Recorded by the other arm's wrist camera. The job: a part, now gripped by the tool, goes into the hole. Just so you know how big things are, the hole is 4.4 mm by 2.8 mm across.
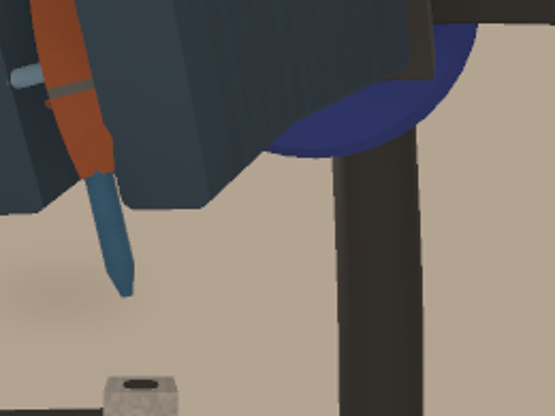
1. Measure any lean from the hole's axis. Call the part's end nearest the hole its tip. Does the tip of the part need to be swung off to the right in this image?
No.
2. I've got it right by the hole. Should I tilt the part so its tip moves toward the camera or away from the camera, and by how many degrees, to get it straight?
Tip toward the camera, 4°
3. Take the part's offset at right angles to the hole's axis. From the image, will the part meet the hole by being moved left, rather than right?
No
